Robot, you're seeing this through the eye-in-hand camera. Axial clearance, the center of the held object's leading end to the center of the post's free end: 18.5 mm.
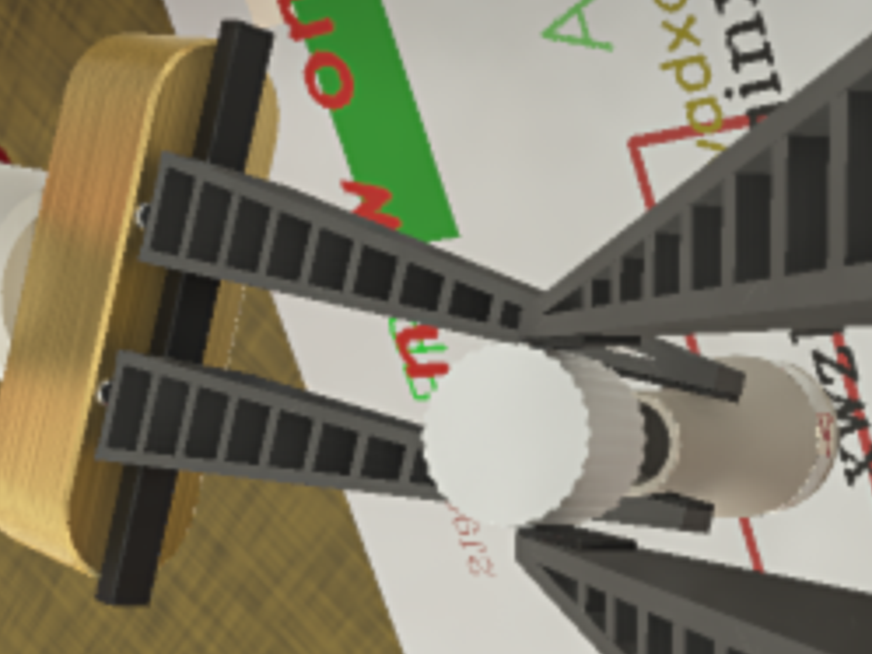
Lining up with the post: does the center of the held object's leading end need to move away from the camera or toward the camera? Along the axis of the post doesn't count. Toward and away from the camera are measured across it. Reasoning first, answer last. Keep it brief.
Leading end at (565, 439), post at (628, 442)
Gap along the axis ≈ 18.5 mm
Pushed straight on, it lands at (618, 437)
Its miss has a component of 9.4 px away from the camera
Scale that way ≈ 6.98 px/mm
Offset = 9.4 / 6.98 = 1.3 mm
Final answer: Toward
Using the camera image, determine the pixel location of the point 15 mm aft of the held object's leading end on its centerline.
(515, 435)
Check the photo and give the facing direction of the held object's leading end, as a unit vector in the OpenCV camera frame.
[0.45, 0.06, 0.89]
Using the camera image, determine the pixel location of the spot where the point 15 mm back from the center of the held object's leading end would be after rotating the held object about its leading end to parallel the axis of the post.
(515, 442)
